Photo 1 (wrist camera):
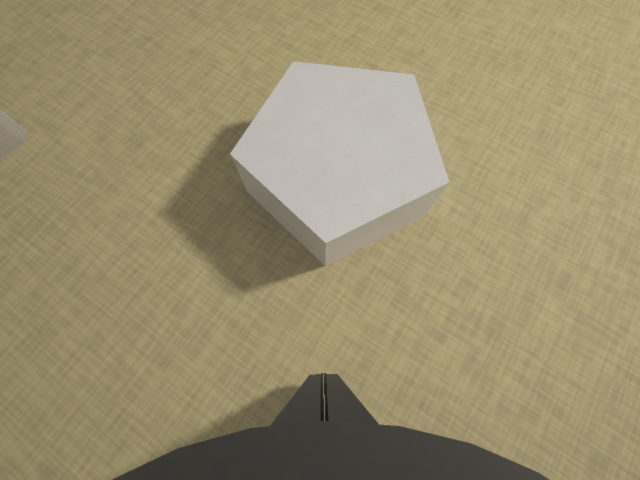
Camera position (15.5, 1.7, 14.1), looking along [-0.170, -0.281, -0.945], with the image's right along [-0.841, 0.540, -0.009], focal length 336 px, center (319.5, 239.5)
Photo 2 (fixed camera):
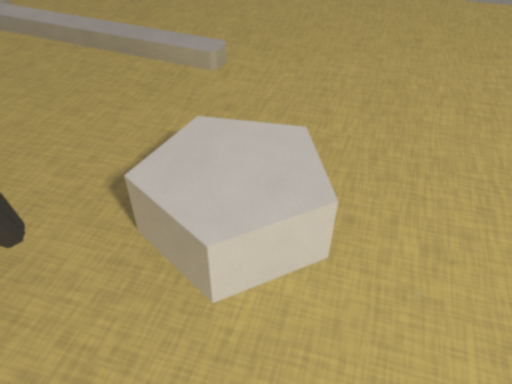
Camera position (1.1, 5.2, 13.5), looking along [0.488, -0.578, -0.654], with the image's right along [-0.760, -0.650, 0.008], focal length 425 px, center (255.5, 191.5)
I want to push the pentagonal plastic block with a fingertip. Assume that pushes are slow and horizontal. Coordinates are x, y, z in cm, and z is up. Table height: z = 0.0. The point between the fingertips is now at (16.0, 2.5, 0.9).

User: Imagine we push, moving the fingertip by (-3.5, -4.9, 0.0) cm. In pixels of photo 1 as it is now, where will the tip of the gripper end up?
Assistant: (329, 227)

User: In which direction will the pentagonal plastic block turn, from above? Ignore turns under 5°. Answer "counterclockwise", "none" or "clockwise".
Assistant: none

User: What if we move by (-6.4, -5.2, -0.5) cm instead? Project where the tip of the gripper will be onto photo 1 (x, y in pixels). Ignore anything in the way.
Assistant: (380, 193)

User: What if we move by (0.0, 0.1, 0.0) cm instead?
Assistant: (325, 385)
